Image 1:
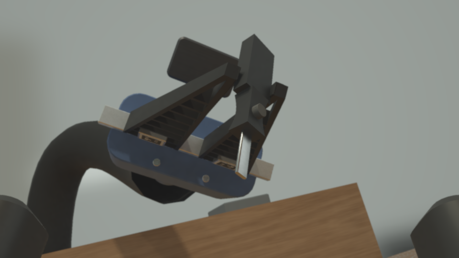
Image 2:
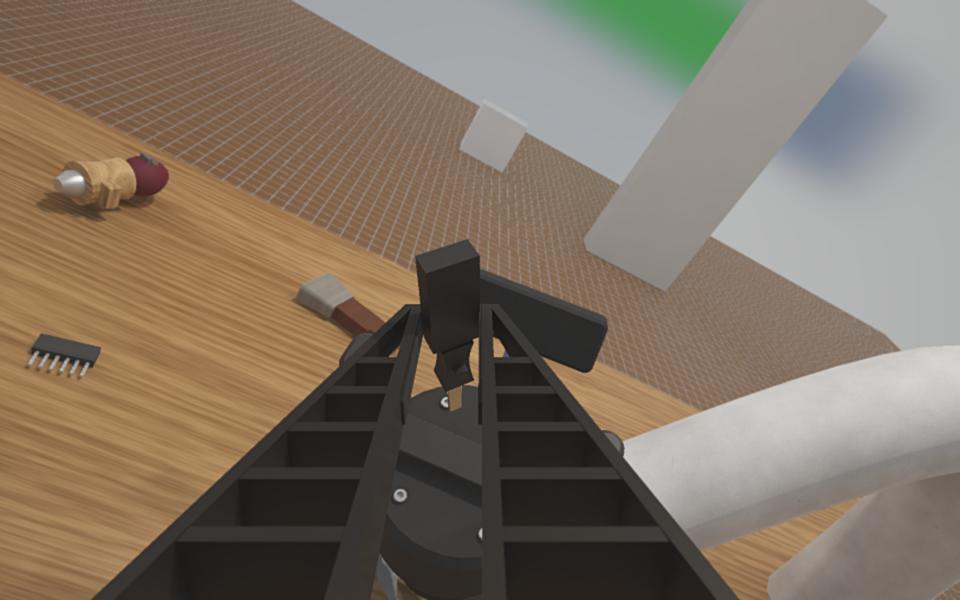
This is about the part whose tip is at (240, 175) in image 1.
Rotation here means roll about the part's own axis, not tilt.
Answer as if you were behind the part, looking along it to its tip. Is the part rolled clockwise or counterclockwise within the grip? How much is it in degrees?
counterclockwise, 26 deg
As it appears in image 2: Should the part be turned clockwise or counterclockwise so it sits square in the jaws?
clockwise
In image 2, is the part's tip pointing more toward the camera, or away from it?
away
